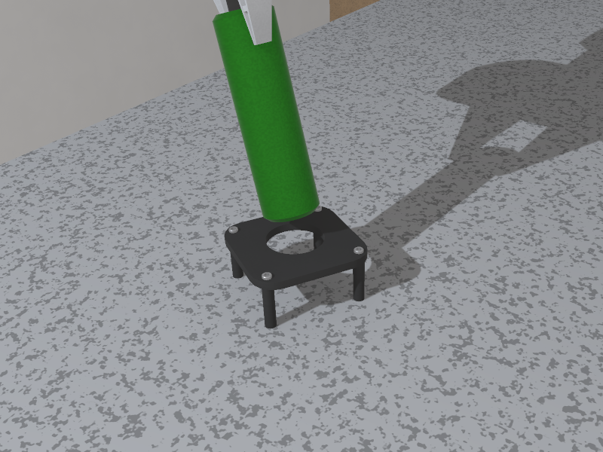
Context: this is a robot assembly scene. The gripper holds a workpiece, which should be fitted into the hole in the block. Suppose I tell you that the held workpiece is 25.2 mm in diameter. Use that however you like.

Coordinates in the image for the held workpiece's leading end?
[292, 213]

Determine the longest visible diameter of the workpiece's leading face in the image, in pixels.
49 px

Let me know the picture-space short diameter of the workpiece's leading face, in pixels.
13 px

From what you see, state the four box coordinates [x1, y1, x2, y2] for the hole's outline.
[265, 223, 324, 254]

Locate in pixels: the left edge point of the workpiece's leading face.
[268, 218]

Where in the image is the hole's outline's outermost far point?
[294, 223]

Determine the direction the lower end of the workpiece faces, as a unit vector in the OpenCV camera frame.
[0.23, 0.93, 0.30]

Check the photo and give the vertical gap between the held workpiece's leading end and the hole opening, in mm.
11 mm

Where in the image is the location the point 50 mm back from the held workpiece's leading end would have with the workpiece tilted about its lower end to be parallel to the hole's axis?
[286, 103]

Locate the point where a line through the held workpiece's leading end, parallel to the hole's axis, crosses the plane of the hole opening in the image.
[293, 234]

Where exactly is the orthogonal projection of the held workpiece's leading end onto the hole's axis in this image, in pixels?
[293, 216]

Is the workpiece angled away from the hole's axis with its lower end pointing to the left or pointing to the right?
Right

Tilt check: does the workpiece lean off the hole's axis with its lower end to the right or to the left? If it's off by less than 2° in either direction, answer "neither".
Right

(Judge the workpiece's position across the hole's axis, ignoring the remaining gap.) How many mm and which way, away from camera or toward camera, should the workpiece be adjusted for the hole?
3 mm toward the camera.

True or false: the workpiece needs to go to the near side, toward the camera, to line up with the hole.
True

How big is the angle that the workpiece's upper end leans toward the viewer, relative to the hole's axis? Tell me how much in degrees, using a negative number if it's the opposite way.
-13

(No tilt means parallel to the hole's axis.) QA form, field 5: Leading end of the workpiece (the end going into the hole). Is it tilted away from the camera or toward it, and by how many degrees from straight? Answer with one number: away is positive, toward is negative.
-13°
